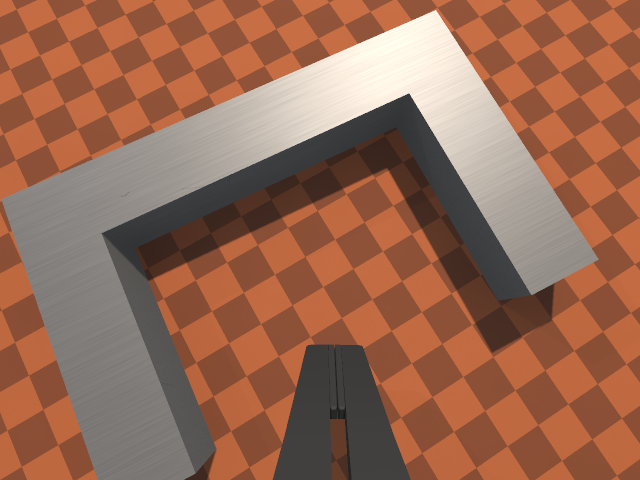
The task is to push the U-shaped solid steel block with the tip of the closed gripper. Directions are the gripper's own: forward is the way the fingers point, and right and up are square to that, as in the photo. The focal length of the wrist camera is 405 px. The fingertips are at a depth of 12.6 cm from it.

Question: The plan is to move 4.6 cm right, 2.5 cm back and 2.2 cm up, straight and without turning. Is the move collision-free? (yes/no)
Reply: yes

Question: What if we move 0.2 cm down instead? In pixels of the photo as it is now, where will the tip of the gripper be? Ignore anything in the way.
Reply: [334, 353]

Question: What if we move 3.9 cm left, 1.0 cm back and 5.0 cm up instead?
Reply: [177, 207]
